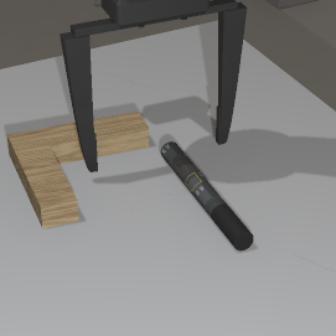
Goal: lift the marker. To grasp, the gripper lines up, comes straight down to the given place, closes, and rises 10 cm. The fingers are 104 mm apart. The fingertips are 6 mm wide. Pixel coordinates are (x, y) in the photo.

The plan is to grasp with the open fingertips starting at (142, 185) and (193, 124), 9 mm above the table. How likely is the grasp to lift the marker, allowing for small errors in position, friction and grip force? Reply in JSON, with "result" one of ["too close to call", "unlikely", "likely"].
{"result": "unlikely"}
